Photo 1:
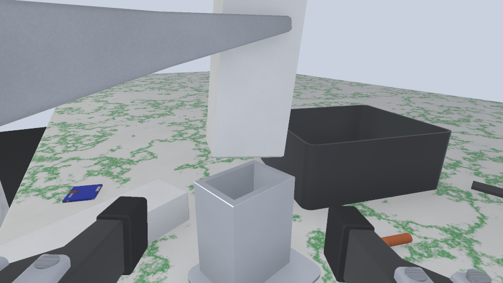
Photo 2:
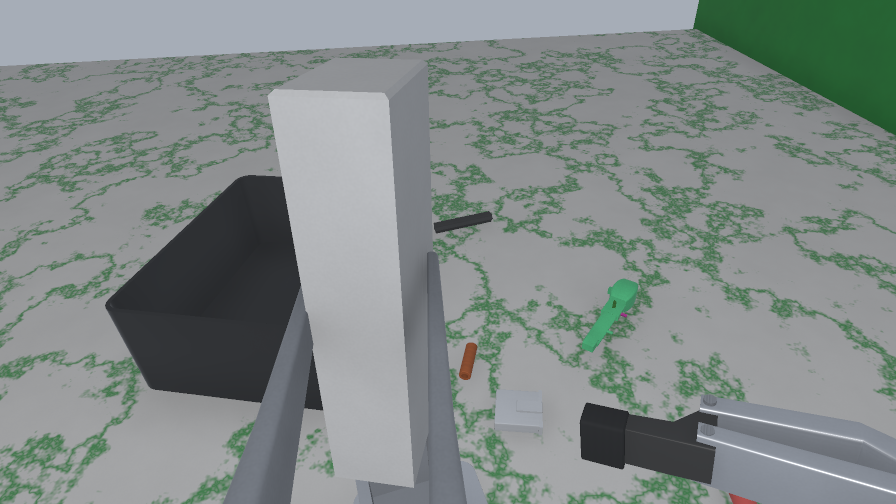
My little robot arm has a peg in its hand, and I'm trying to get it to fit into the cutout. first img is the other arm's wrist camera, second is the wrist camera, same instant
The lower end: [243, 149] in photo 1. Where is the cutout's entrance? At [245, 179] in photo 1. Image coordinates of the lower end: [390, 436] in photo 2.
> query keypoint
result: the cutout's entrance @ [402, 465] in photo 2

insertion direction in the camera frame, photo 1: [-0.01, 0.94, 0.33]
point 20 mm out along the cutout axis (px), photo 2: [397, 433]
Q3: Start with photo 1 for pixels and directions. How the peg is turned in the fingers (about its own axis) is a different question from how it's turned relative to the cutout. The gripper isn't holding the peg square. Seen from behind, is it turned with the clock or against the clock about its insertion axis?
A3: It's turned with the clock.
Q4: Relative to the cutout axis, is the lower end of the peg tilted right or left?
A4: left
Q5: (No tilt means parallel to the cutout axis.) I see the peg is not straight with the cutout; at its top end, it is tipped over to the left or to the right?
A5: It is tipped to the right.
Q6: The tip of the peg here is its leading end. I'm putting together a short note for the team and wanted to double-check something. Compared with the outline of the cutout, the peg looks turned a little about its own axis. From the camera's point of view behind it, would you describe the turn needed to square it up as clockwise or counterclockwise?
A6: Counterclockwise
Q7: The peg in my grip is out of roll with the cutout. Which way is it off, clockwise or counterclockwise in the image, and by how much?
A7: Clockwise, by 27°.
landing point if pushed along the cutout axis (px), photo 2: [395, 465]
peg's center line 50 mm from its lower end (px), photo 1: [252, 61]
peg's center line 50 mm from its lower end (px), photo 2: [380, 327]
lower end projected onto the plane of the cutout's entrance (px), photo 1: [243, 177]
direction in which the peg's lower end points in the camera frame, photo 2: [0.01, 0.86, 0.50]
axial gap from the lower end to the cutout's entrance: 18.0 mm
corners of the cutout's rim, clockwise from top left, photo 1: [204, 181], [254, 163], [284, 176], [234, 200]
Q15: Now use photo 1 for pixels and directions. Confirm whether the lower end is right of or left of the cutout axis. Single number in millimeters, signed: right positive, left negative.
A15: -1.3
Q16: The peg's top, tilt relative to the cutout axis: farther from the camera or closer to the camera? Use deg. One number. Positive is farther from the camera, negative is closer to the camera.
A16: 1
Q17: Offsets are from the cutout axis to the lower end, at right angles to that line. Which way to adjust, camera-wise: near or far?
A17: Near.
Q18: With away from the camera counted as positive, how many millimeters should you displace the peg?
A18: -2.5 mm
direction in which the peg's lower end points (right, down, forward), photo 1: [-0.10, 0.94, 0.31]
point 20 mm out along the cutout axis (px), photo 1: [245, 147]
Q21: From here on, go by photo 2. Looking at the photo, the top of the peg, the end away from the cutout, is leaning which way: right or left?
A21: right
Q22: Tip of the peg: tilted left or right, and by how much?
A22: Left by 3°
